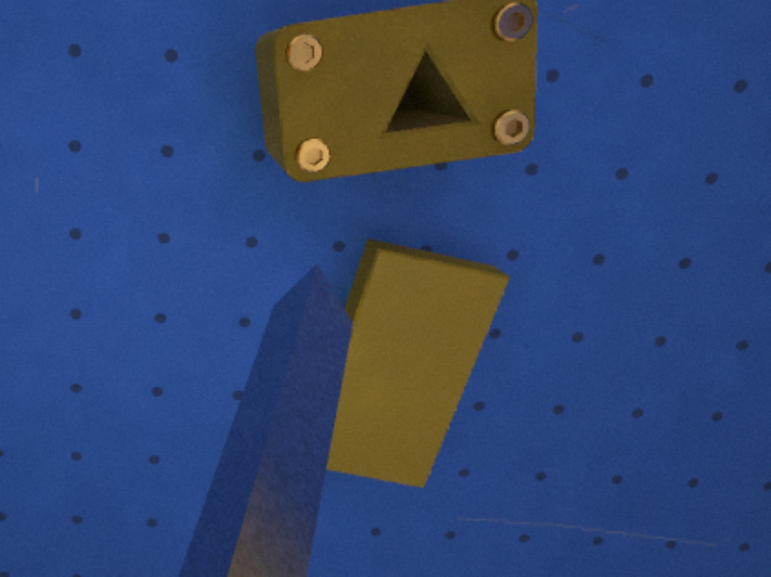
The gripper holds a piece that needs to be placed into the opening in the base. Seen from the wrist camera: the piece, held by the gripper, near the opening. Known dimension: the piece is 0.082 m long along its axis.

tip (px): (313, 298)
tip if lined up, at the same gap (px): (456, 107)
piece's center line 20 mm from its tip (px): (290, 383)
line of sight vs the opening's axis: 24°
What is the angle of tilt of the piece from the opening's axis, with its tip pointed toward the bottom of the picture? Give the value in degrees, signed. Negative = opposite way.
-20
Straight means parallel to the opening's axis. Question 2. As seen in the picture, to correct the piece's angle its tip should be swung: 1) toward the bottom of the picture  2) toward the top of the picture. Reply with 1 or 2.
1
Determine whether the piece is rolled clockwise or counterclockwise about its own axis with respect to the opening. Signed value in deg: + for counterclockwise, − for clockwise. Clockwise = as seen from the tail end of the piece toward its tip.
-8
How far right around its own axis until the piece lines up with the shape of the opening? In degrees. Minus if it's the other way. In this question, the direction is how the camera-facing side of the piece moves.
-8
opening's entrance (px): (428, 102)
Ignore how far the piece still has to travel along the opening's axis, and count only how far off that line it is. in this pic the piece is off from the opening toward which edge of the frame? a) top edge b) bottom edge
b
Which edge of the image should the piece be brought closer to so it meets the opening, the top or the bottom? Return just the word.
top
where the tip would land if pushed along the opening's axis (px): (301, 275)
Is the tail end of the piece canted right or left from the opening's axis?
left
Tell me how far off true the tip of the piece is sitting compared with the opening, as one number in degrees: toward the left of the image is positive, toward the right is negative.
-21°
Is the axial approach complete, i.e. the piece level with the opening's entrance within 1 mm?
no
